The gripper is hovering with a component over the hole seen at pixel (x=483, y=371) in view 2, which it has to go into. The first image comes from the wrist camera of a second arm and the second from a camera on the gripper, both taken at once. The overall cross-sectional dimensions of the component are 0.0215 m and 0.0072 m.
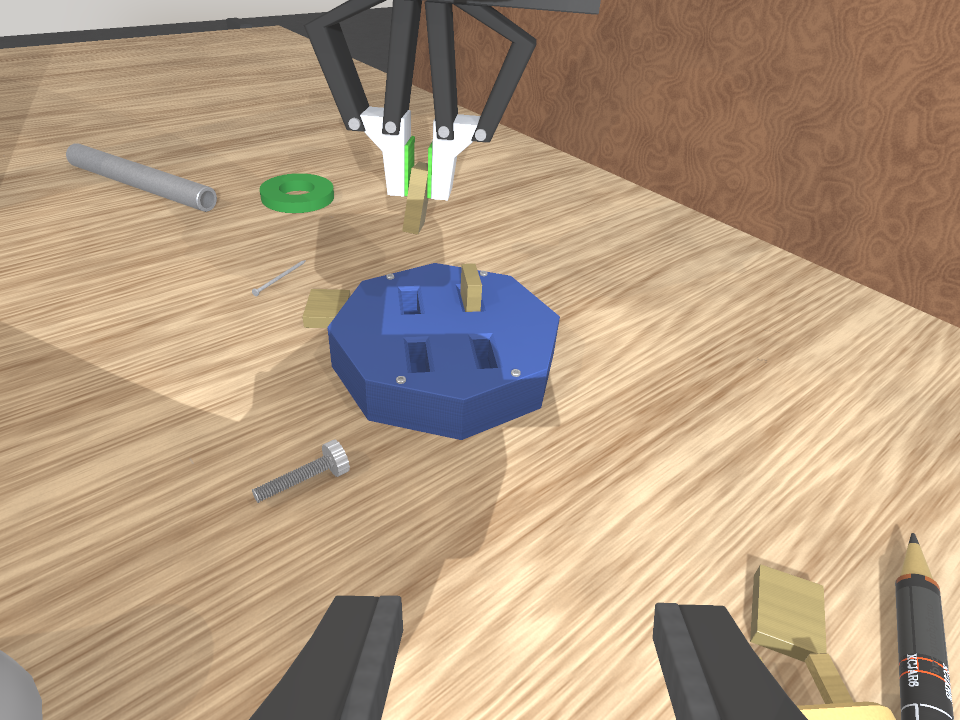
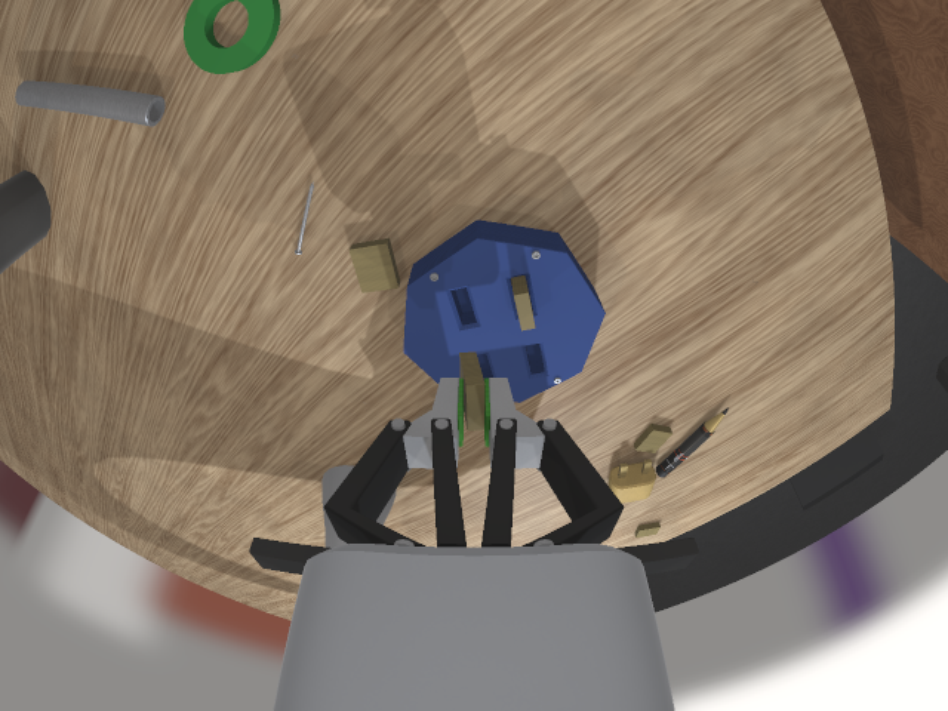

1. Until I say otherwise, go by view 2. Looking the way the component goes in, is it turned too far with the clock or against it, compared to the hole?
With it
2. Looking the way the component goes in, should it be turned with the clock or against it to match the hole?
Against it
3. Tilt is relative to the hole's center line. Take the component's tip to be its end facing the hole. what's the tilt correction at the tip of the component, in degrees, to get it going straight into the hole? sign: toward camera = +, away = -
+14°
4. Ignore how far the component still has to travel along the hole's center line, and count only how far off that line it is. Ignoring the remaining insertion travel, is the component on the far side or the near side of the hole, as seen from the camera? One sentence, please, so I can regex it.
It is on the near side.
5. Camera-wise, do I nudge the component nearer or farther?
farther
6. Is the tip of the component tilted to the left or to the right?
The tip is tilted to the left.
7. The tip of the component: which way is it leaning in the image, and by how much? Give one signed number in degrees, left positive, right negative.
7°
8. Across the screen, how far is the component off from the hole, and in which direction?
8 mm to the left
